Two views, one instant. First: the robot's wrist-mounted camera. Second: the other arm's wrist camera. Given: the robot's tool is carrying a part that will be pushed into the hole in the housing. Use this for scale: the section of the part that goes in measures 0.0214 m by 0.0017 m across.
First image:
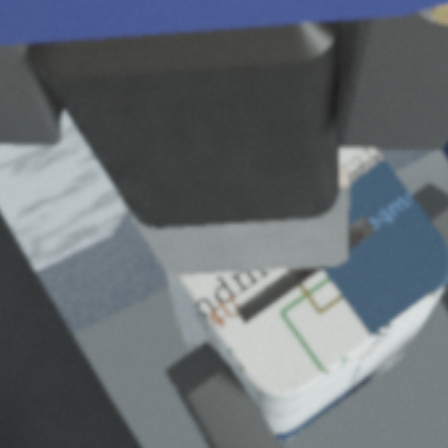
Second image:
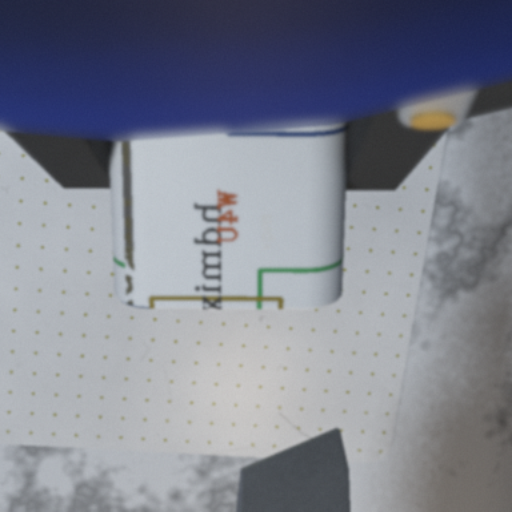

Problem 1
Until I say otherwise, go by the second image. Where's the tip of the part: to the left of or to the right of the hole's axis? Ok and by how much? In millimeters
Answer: right, 8 mm

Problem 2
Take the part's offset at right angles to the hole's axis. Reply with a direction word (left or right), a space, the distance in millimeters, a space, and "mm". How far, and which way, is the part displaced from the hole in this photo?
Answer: right 8 mm

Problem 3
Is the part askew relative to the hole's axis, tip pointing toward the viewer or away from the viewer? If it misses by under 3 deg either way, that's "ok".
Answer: ok

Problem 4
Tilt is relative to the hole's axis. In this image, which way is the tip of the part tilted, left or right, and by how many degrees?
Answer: Left, 4 degrees

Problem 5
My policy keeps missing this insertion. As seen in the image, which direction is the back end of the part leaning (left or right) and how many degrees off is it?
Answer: Right, 4 degrees

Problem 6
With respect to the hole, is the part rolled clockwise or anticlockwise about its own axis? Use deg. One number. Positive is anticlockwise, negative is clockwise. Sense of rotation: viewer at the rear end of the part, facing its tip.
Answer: -32

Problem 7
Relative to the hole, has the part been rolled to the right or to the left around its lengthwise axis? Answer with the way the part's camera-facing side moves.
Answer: right

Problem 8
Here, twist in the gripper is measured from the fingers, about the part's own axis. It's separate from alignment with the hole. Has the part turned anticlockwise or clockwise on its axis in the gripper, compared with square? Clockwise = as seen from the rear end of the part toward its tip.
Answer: anticlockwise
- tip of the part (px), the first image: (258, 267)
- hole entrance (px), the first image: (305, 269)
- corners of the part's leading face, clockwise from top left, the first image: (181, 268), (336, 258), (336, 265), (181, 275)
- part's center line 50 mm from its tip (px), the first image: (237, 197)
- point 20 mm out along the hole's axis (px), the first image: (310, 242)
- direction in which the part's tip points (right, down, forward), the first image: [0.06, 0.26, 0.96]
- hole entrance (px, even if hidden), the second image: (240, 271)
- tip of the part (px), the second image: (291, 448)
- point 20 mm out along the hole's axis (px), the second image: (240, 387)
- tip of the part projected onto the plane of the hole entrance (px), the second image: (295, 272)
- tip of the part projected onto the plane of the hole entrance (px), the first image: (256, 306)

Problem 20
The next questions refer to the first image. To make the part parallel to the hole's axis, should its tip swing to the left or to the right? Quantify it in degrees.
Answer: left, 3 deg

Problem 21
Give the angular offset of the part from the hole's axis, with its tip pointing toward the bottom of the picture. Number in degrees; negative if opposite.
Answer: -2

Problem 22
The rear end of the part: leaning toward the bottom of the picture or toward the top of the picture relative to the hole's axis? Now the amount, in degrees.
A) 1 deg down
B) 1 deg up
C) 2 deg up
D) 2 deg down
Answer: D
